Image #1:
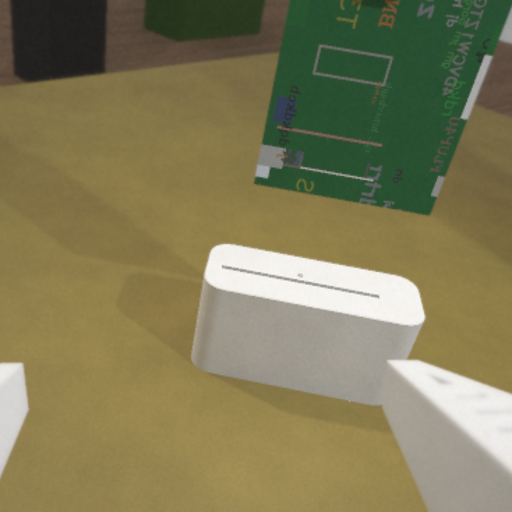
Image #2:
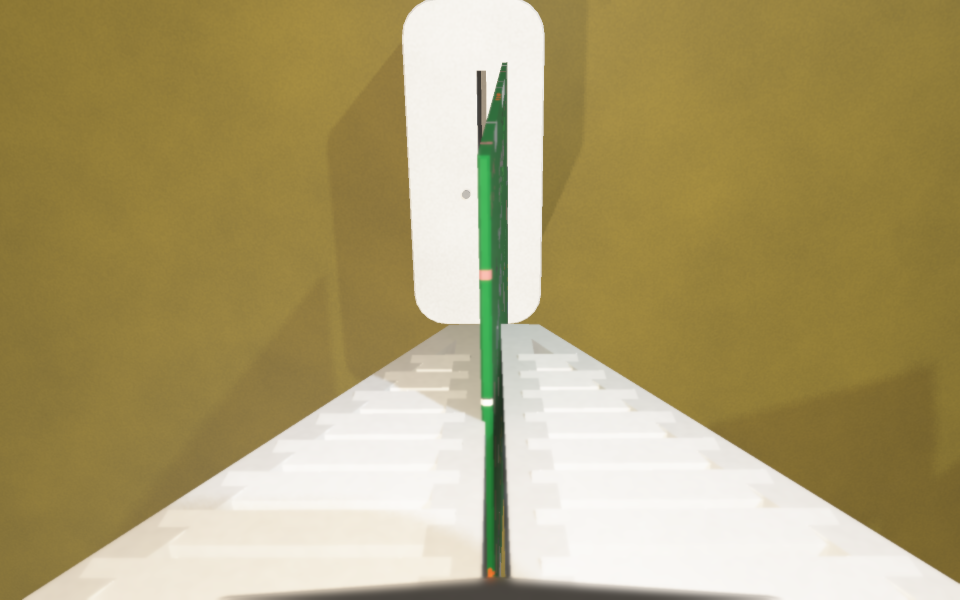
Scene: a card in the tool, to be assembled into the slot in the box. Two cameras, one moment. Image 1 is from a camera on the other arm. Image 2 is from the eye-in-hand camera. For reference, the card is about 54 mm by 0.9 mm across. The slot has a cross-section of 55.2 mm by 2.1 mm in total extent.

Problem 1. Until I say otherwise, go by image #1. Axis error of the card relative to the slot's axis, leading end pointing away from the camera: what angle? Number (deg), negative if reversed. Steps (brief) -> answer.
Leading end at (340, 199)
50 mm back along its center line: (393, 19)
If it were straight, that would be at (394, 20)
The difference has a component of 0.6 px further from the camera
At about 0.68 px/mm, that's 0.6 / 0.68 = 0.9 mm
Its rear end leans asin(0.9 / 50) = 1° that way, so its leading end points nearer to the camera
=> -1

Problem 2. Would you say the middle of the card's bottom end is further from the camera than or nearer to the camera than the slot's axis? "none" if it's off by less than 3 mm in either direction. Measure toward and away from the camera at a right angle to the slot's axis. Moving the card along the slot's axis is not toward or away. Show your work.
Image #1: leading end at (340, 199), slot at (300, 281)
Image #2: leading end at (505, 212), slot at (482, 194)
Let g be the gap along the axis, d the offset away from image #1's camera, and s the offset to the right in image #1
s ≈ 5.3 mm
In image #1 it looks 27.2 mm out along the axis: 0.86 g + 0.52 d - 0.01 s = 27.2
In image #2 it looks 4.6 mm across the axis (right is positive): -1.0 d + 0.01 s = 4.6
Solving: g = 34.4 mm, d = -4.5 mm
=> nearer

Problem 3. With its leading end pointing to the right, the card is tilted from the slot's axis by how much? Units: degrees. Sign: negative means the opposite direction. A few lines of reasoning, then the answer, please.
Leading end at (340, 199)
50 mm back along its center line: (393, 19)
If it were straight, that would be at (394, 20)
The difference has a component of 0.9 px to the left
At about 3.99 px/mm, that's 0.9 / 3.99 = 0.2 mm
Its rear end leans asin(0.2 / 50) = 0° that way
=> 0
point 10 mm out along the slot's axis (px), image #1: (306, 256)
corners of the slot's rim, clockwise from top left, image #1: (222, 265), (378, 294), (378, 298), (222, 268)
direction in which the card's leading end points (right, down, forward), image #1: [-0.12, 0.79, 0.60]
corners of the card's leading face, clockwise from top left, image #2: (502, 70), (507, 70), (508, 337), (503, 337)
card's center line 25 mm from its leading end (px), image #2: (502, 254)
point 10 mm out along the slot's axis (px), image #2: (481, 204)
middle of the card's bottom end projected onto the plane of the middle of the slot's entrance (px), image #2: (505, 173)
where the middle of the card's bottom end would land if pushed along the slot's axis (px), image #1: (313, 292)

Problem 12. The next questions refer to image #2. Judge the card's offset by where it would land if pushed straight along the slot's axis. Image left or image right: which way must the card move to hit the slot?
Image left
